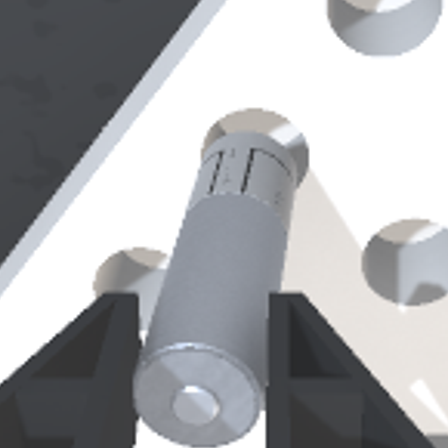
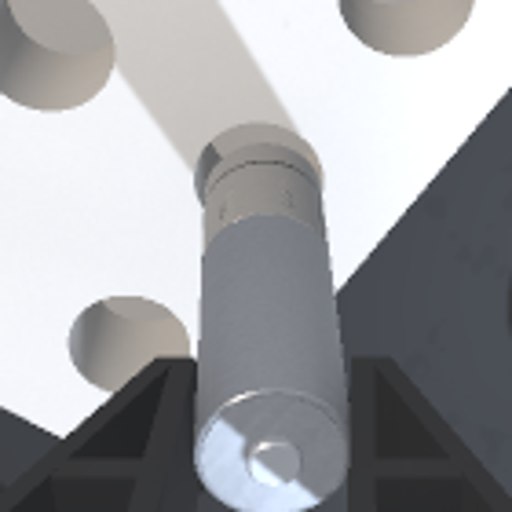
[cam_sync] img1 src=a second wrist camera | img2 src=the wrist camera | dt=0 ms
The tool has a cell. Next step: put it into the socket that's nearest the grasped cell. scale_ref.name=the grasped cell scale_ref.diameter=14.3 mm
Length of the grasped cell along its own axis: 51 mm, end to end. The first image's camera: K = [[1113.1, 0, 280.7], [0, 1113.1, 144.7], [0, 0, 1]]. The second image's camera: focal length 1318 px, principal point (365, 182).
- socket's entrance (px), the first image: (255, 157)
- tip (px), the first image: (248, 173)
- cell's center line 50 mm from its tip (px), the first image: (195, 399)
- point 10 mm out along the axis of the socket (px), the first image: (250, 190)
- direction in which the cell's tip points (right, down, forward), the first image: [0.09, -0.46, 0.88]
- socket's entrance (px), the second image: (259, 181)
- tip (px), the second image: (263, 194)
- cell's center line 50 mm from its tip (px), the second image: (274, 456)
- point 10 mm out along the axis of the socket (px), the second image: (256, 220)
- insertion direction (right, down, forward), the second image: [-0.04, -0.46, 0.89]
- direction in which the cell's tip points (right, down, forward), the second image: [-0.09, -0.46, 0.88]
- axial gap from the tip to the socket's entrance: 4.2 mm
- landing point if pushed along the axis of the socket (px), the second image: (264, 178)
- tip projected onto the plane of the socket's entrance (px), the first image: (250, 159)
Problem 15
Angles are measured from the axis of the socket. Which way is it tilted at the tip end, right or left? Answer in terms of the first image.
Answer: right
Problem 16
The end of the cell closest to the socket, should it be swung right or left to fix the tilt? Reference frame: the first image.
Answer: It should be swung left.
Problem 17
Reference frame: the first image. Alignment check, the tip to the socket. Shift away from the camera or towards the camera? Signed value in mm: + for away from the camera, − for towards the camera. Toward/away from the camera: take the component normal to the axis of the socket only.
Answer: -0.5
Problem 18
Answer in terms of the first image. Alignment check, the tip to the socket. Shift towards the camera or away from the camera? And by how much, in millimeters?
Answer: towards, 0.5 mm
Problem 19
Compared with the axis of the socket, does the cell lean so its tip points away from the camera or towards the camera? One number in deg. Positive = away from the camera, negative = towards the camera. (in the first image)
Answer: 0
